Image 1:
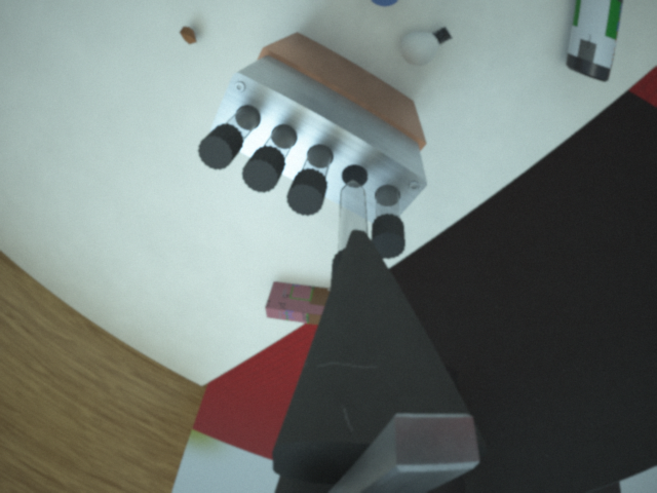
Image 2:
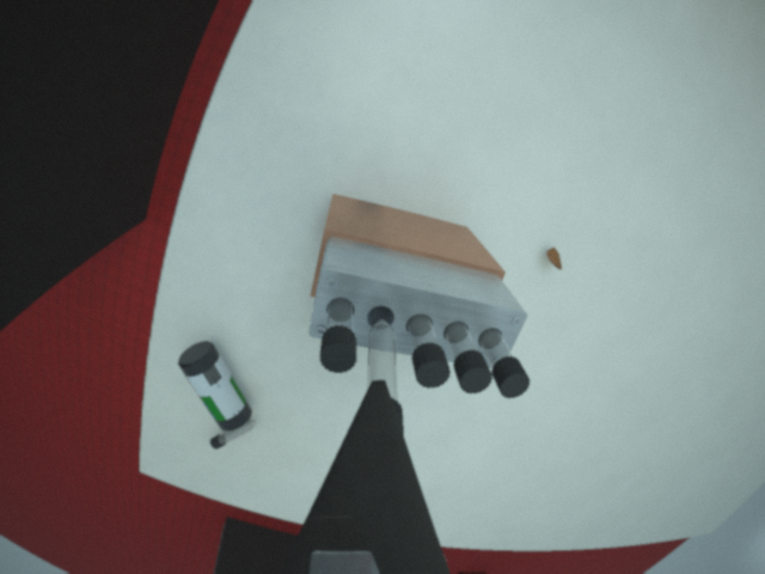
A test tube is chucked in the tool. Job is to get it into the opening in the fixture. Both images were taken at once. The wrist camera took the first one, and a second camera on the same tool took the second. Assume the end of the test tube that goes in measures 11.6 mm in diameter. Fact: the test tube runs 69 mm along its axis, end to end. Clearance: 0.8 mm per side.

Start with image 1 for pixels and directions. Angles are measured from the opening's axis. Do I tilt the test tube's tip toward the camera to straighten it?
Yes.
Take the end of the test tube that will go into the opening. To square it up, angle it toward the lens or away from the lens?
Toward the lens
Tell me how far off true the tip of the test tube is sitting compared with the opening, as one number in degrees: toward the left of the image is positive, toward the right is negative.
4.2°
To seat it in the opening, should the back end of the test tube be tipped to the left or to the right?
left
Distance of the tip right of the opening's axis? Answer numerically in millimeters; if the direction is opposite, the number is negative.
0
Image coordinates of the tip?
x=352, y=182
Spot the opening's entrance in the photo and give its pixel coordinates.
x=354, y=176
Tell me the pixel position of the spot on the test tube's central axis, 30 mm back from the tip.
x=353, y=219
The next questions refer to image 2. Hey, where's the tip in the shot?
x=382, y=321
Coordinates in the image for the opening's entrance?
x=380, y=317
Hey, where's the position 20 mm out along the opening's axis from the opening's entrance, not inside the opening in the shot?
x=383, y=341
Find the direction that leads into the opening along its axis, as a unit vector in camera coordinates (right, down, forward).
[-0.07, -0.44, 0.90]
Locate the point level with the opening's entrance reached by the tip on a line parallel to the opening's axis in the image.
x=381, y=316
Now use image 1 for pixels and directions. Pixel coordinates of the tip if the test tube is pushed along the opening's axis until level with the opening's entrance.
x=353, y=177
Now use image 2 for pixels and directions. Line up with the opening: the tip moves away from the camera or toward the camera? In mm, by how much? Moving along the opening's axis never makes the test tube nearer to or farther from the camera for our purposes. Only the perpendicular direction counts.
Away, 1 mm
